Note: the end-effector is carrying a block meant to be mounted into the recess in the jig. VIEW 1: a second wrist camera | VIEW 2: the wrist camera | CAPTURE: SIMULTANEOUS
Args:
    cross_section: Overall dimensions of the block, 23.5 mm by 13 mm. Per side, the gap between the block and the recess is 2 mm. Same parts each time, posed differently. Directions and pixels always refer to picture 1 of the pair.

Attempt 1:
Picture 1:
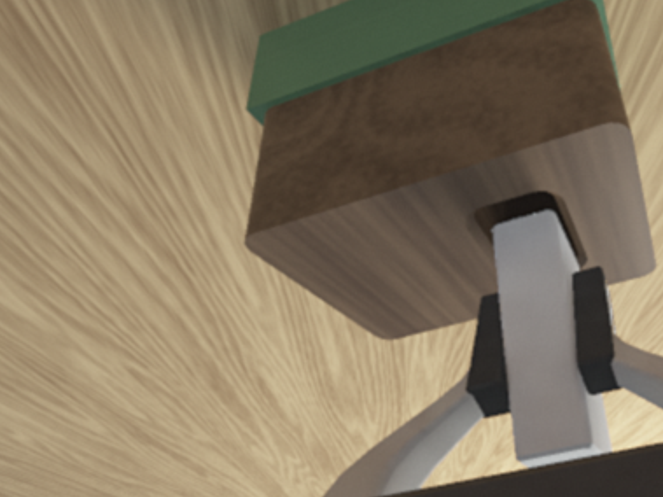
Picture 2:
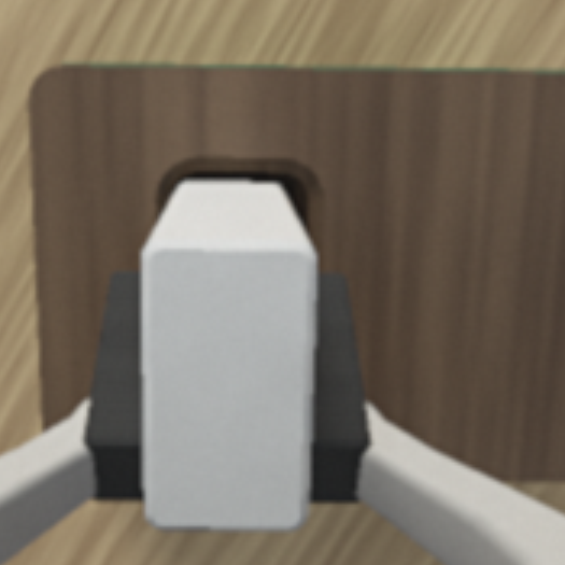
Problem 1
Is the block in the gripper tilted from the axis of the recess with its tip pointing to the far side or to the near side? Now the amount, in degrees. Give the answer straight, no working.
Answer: 0°
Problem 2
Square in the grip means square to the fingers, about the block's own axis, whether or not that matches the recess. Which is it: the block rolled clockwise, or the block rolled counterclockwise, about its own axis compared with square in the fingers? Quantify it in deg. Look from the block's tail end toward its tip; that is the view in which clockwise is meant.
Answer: 0°
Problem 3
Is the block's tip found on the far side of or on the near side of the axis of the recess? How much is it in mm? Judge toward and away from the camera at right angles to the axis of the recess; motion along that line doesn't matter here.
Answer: far side, 1 mm

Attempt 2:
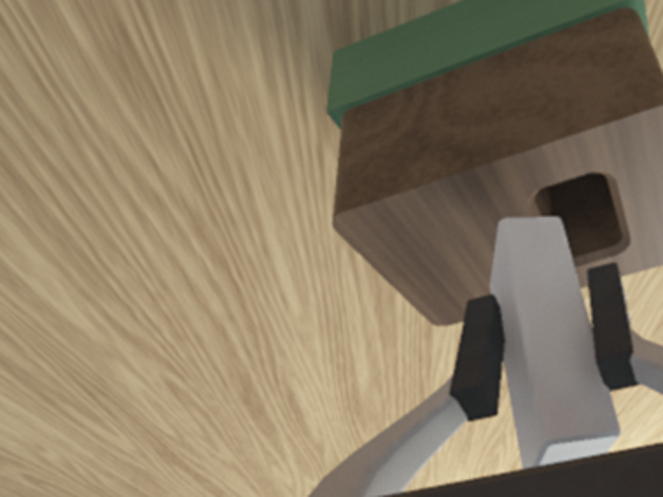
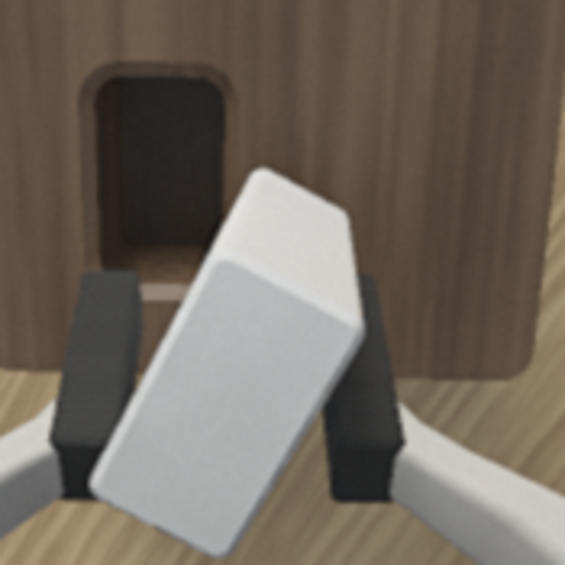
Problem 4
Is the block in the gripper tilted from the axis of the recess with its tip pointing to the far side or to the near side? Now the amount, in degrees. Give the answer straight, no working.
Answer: 0°
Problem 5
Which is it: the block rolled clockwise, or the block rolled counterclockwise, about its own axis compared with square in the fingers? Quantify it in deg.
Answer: clockwise, 27°
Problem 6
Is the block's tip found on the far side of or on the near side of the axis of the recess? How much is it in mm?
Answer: near side, 7 mm
